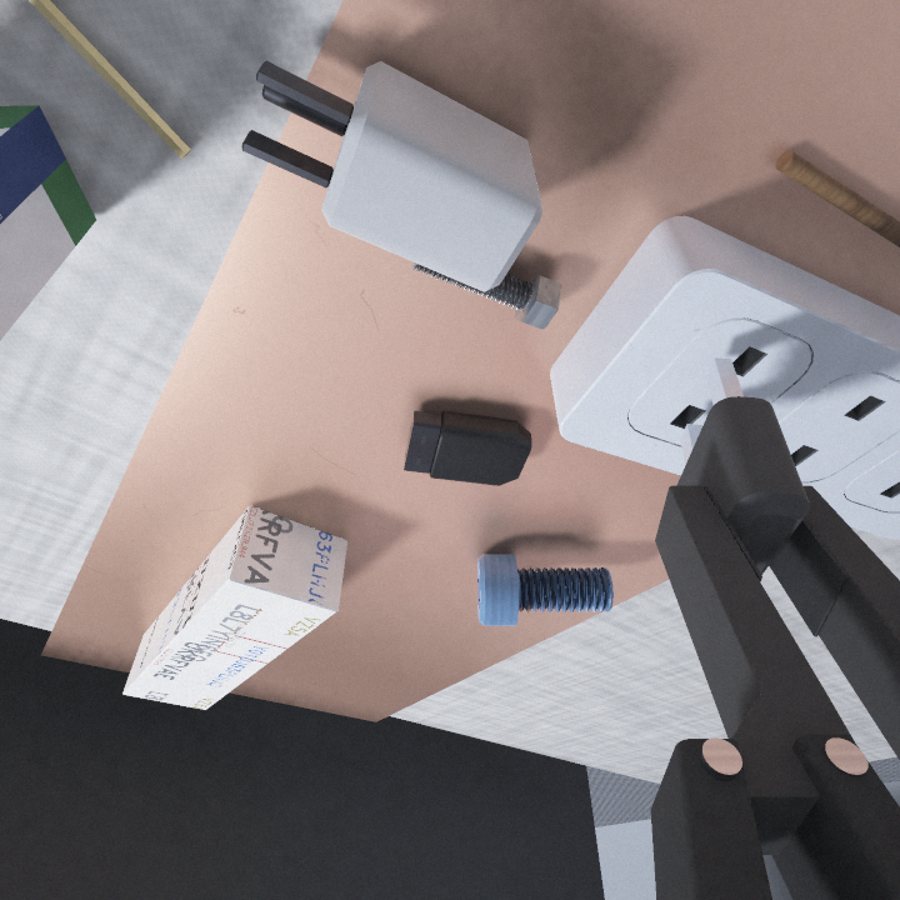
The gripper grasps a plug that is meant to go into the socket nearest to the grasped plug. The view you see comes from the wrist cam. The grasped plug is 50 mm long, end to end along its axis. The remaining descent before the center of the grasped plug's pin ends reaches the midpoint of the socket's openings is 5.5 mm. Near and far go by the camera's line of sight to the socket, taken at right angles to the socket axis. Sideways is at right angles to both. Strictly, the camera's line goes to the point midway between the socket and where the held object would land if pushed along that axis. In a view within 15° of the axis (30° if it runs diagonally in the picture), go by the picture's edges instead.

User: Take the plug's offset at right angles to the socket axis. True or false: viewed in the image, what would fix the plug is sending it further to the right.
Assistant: True

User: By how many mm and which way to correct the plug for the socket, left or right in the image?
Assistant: 3.6 mm right
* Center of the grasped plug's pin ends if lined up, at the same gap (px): [721, 405]

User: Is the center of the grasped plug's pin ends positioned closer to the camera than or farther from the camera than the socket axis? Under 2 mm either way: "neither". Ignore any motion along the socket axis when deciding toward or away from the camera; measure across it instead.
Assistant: Closer

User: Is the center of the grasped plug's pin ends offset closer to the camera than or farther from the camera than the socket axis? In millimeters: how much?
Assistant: 4.3 mm closer
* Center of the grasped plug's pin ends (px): [703, 401]
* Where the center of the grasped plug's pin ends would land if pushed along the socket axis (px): [697, 386]

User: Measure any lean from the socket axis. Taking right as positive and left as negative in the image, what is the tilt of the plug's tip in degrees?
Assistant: 5°
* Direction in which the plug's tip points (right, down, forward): [0.13, -0.72, 0.69]
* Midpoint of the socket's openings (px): [715, 391]

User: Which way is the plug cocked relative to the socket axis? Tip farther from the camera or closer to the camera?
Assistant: Farther

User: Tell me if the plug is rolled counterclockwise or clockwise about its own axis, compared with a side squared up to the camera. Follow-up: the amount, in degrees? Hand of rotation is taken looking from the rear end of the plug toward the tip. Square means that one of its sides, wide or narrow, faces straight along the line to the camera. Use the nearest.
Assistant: 27° clockwise

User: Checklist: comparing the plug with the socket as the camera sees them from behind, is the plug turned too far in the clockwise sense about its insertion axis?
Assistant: No

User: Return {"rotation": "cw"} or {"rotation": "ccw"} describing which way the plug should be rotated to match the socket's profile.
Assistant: {"rotation": "cw"}
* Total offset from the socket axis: 5.6 mm
